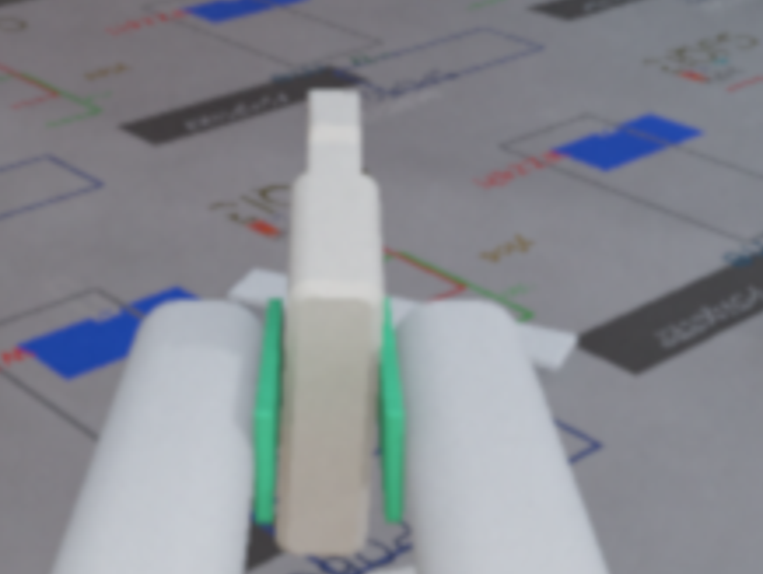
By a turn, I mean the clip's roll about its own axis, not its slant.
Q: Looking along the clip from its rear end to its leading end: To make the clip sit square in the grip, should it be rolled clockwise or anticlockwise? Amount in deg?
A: anticlockwise, 2.9 deg
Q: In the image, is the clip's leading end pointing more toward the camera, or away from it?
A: away
